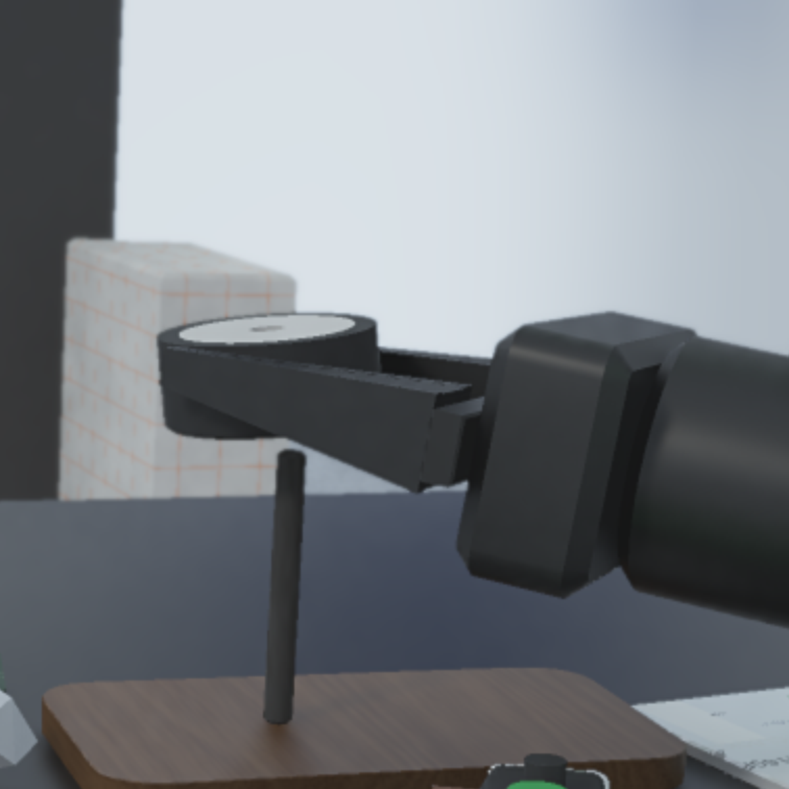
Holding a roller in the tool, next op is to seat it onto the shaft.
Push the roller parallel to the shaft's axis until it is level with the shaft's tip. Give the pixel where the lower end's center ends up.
(272, 448)
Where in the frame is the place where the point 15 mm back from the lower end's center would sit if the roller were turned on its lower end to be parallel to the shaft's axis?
(278, 341)
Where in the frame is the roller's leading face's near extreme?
(272, 439)
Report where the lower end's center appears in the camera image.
(274, 419)
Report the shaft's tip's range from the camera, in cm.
47.4 cm
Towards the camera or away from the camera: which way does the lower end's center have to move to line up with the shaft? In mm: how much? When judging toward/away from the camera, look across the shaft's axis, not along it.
Hard to tell from this view: somewhere between 7 mm towards and 3 mm away. I'd look again from closer, or from another side.
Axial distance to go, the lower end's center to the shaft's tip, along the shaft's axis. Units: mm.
6 mm
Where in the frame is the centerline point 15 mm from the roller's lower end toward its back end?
(268, 341)
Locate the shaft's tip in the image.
(292, 450)
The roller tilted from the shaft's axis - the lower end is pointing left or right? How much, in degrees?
Right, 7°
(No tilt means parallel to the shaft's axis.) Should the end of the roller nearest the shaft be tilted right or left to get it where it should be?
left
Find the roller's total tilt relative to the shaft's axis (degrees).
7°
